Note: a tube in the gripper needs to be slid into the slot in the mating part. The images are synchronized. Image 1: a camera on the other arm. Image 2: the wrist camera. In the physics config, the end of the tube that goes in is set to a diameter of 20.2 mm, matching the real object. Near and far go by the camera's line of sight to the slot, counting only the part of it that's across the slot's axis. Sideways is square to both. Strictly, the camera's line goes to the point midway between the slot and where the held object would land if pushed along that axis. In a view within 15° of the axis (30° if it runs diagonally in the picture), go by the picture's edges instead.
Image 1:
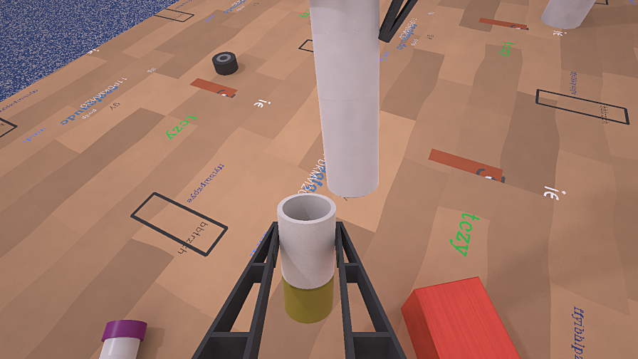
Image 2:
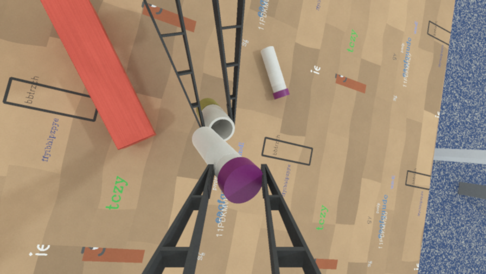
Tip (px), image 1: [352, 185]
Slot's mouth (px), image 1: [306, 207]
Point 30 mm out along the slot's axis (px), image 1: [305, 139]
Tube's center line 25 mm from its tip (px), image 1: [349, 125]
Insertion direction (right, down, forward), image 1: [0.00, 0.90, 0.44]
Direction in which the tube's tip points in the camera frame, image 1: [0.10, 0.86, 0.51]
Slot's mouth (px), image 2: [221, 129]
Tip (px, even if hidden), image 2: [203, 137]
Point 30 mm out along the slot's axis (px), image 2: [232, 145]
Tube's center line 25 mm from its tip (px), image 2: [213, 149]
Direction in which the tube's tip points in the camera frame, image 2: [-0.44, -0.34, 0.83]
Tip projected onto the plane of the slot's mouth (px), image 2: [200, 131]
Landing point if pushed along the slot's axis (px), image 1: [351, 211]

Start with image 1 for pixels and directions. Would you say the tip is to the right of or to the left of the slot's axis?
Right

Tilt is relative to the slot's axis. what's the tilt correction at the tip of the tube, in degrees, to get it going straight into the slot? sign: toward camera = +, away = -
+5°

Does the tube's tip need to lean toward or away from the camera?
It needs to lean toward the camera.

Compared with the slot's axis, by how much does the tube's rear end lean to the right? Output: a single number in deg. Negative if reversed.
-6

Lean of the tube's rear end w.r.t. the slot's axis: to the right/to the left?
Left

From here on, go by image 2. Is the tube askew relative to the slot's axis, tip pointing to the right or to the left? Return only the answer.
Left

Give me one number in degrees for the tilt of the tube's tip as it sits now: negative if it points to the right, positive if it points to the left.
+7°
